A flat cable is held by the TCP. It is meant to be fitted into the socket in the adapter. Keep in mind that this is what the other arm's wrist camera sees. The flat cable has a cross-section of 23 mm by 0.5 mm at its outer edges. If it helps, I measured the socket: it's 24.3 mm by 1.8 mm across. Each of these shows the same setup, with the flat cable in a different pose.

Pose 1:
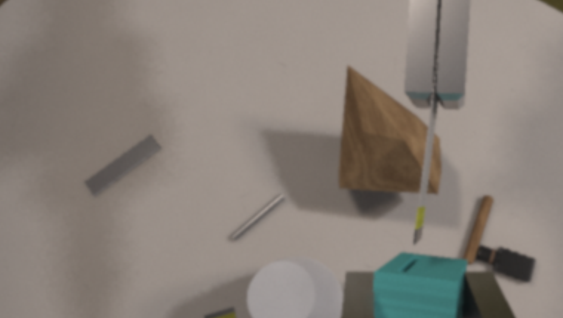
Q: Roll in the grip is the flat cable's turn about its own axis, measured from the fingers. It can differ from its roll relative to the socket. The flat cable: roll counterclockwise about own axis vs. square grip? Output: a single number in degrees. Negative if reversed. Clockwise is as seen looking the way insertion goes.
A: 0
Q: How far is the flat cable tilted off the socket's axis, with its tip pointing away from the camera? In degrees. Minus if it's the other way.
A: -3
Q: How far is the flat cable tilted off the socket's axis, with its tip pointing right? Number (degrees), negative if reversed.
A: -3
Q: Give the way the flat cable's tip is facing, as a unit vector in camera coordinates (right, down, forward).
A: [-0.13, 0.99, -0.08]
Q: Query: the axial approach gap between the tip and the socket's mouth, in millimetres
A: 6

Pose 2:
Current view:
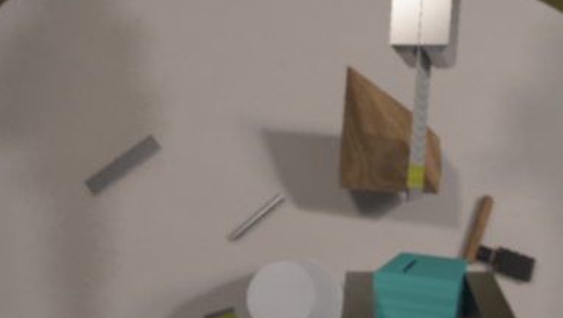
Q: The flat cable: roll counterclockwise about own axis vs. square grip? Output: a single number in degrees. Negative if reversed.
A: 0
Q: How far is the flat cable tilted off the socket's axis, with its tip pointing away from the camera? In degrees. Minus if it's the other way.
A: 0
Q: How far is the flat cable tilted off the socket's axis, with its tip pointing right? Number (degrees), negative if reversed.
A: 0
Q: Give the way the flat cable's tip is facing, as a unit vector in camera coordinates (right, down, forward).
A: [-0.08, 1.00, -0.04]
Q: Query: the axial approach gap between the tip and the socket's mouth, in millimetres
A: 18

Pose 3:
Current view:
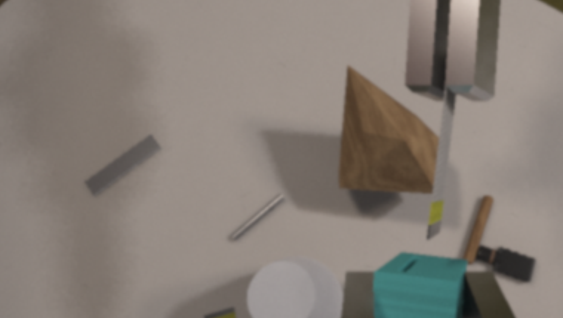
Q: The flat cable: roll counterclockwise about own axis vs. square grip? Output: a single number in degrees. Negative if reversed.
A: +11
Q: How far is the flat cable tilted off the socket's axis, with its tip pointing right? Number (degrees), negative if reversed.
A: -3
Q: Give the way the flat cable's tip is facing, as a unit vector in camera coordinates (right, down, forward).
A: [-0.12, 0.99, -0.03]
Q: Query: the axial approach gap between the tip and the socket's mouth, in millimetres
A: 8

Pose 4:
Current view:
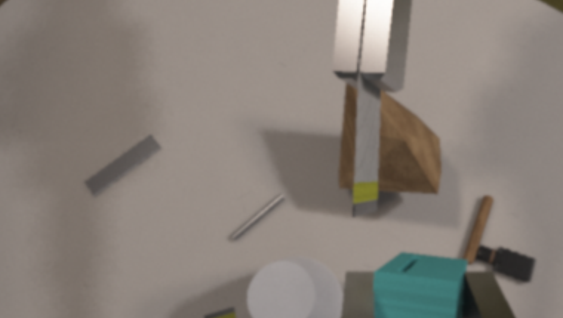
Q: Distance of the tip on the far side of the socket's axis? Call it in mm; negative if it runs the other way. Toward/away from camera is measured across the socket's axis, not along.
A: +12
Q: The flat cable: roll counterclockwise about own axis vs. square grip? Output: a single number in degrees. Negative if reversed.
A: 0
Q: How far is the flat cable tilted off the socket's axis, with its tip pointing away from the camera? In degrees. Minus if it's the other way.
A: +1
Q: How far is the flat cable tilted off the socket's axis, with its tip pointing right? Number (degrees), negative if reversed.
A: +2
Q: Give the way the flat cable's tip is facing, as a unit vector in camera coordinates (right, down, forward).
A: [-0.04, 1.00, -0.03]
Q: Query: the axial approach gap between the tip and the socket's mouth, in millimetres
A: 12

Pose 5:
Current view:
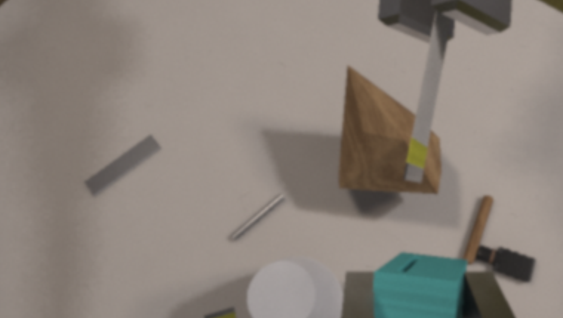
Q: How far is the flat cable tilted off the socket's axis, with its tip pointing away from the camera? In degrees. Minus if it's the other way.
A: -1
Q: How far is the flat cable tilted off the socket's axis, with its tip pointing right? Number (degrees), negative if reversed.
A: -7
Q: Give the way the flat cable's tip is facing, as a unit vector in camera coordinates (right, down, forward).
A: [-0.19, 0.98, -0.04]
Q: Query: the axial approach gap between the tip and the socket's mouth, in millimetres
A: 23

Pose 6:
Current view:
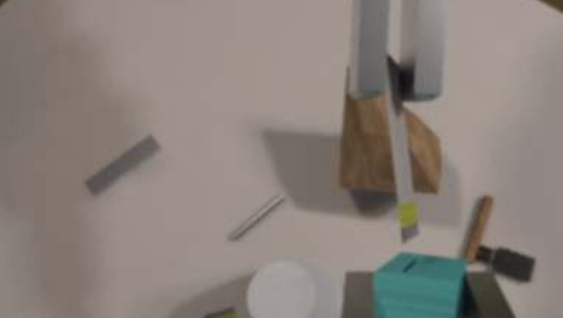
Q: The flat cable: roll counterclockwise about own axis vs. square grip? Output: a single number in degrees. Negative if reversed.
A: -24
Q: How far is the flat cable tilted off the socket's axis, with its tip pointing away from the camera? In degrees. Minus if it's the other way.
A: -2
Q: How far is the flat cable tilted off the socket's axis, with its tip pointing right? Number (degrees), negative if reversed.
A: +11
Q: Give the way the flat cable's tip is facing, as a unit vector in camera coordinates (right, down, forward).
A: [0.11, 0.99, -0.09]
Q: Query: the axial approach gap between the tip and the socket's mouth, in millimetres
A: 7

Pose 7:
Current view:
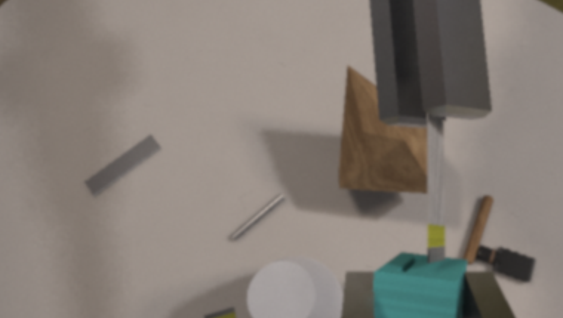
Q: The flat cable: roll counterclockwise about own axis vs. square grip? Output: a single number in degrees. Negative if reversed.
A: +26
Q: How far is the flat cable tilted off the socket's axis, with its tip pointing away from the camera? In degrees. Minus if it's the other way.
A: -7
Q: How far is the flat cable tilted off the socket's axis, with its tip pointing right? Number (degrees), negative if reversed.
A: +4
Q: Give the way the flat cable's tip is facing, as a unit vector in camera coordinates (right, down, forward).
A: [-0.01, 0.99, -0.16]
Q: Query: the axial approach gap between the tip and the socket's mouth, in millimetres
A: 2
